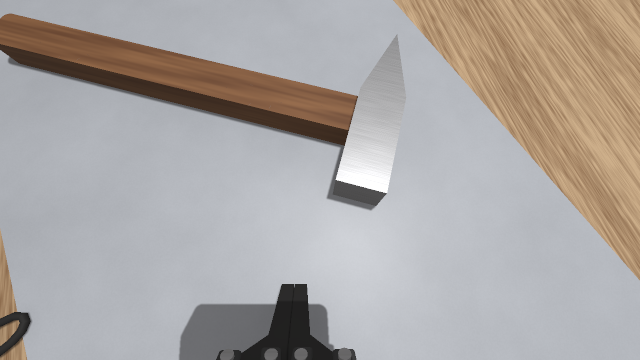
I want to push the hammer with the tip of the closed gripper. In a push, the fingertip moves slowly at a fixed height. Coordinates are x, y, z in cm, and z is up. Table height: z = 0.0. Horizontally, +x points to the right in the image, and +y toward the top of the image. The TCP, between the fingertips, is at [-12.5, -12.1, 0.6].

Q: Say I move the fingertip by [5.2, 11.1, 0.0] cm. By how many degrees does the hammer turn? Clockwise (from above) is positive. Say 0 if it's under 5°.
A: -36
